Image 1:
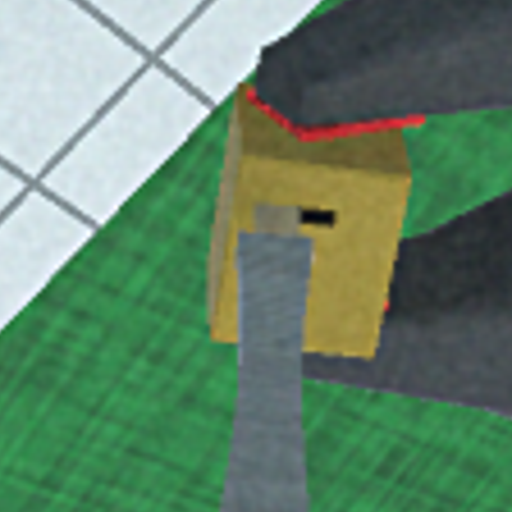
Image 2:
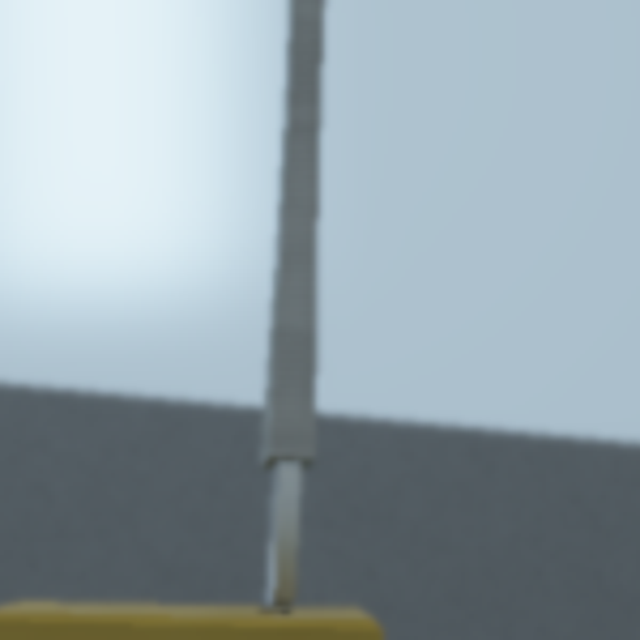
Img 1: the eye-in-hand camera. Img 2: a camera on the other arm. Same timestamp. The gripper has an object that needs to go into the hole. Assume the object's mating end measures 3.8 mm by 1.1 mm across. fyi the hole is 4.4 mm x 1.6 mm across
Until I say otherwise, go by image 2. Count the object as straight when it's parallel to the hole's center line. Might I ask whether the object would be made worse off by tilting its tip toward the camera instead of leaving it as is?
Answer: Yes
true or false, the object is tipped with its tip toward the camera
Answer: true
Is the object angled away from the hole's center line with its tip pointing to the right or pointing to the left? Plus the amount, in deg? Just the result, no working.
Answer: 1° left
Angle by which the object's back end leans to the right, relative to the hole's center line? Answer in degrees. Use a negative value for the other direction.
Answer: 1
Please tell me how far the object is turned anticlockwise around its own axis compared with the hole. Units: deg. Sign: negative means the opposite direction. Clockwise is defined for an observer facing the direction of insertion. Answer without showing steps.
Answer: 5
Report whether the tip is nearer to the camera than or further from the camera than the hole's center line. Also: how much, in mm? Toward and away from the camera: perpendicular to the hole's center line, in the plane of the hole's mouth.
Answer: 3.1 mm further
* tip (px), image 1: [276, 210]
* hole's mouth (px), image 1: [310, 216]
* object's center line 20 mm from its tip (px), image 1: [271, 322]
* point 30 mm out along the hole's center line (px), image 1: [333, 408]
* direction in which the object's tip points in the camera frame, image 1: [-0.01, -0.41, 0.91]
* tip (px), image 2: [280, 604]
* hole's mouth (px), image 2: [274, 611]
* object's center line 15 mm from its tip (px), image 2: [293, 314]
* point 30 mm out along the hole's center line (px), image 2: [286, 33]
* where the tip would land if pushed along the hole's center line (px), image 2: [280, 609]
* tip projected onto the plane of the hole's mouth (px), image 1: [276, 208]
